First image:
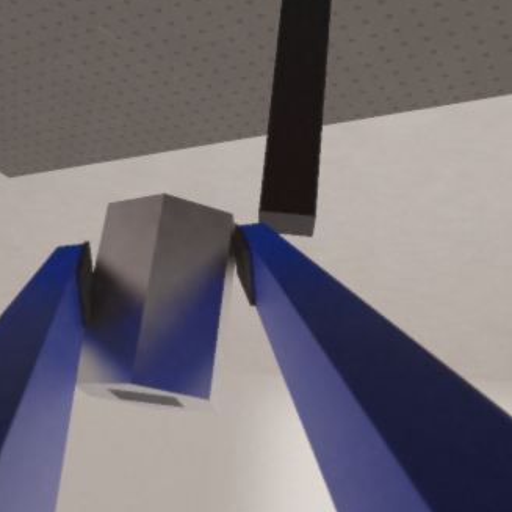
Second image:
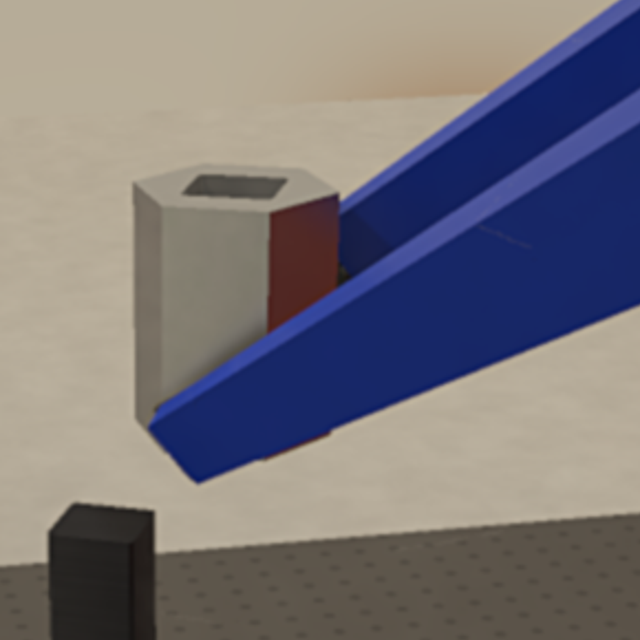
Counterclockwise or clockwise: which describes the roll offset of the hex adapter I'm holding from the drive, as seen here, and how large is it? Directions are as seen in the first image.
Counterclockwise, 2°.

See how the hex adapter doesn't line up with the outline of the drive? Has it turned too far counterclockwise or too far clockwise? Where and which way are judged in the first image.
counterclockwise

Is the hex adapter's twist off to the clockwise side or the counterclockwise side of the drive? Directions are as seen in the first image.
counterclockwise

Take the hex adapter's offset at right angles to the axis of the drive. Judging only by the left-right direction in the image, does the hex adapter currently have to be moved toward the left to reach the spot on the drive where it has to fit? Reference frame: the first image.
No

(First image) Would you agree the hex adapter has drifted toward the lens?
Yes

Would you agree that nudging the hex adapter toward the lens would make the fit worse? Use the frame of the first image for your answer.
Yes

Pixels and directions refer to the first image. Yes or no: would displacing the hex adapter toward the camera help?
No
